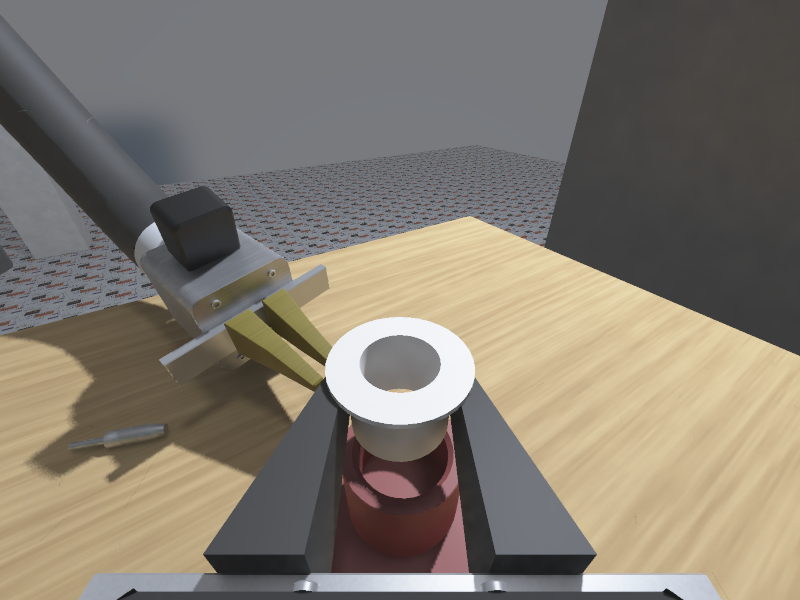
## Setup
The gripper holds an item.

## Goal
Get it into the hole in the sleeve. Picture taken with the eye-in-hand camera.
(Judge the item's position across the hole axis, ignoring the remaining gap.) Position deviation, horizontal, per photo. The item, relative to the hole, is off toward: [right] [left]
Left

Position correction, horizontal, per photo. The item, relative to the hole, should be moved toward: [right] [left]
Right

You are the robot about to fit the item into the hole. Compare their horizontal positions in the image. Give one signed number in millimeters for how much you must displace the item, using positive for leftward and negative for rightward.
-1.2 mm

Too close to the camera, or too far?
Too far.
